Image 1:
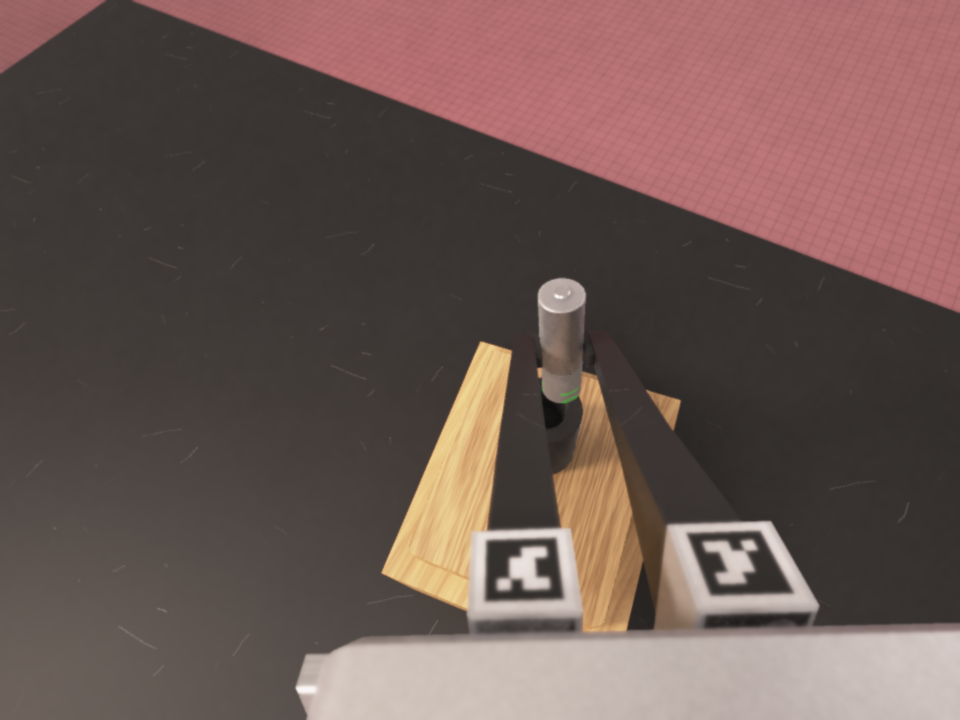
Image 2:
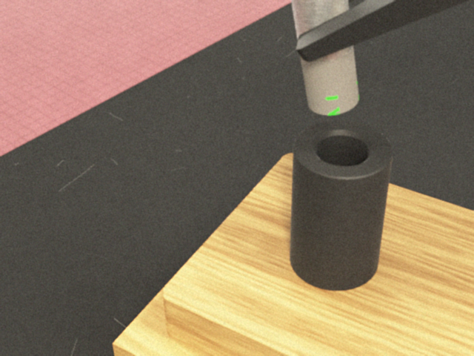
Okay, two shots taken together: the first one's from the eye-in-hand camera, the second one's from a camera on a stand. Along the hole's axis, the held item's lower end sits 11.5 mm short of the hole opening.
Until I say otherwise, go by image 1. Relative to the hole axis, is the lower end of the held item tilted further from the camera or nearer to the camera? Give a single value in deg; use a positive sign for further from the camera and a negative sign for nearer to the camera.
-9

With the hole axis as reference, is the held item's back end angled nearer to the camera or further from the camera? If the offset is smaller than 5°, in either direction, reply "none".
further

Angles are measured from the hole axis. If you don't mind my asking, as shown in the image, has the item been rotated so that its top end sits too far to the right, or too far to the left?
Its top end sits 4° too far to the left.
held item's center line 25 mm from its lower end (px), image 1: x=561, y=345
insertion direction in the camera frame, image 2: [0.02, 0.79, 0.62]
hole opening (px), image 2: x=342, y=147
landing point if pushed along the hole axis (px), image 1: x=560, y=399
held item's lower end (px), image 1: x=561, y=387
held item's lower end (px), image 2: x=333, y=101
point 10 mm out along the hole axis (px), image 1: x=547, y=398
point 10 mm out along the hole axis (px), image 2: x=345, y=118
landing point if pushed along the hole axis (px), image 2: x=331, y=135
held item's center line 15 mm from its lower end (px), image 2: x=327, y=55

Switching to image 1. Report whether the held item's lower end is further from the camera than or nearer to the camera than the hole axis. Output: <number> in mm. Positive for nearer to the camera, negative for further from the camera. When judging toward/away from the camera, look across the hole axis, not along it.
-5

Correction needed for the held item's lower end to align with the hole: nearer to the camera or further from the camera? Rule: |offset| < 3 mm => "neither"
nearer
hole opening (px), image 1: x=546, y=409

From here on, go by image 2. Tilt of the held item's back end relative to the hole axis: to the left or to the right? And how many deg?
10° left

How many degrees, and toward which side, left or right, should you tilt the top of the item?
10 degrees, right

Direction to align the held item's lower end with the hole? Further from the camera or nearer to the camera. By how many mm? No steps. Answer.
6 mm nearer

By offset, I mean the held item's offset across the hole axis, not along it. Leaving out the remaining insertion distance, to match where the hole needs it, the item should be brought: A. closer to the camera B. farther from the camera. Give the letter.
A
